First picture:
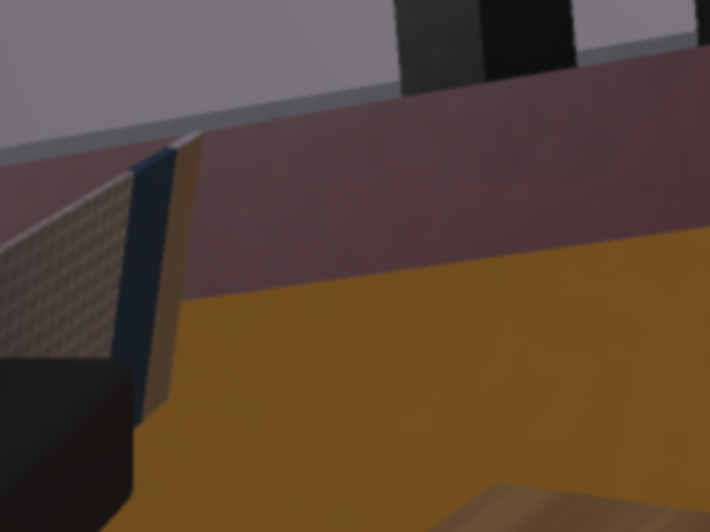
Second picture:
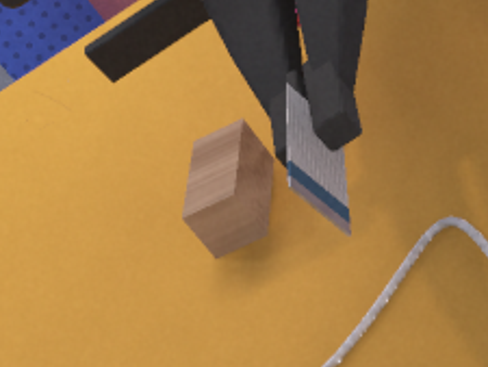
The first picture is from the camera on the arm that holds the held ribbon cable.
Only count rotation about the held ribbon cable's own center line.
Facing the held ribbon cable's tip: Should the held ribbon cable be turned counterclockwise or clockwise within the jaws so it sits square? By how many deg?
clockwise, 8°

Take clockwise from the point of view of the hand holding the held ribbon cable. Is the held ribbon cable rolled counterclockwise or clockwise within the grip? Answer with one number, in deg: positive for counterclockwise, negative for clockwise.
-8

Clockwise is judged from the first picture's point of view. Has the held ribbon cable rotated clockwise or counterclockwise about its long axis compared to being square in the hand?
clockwise
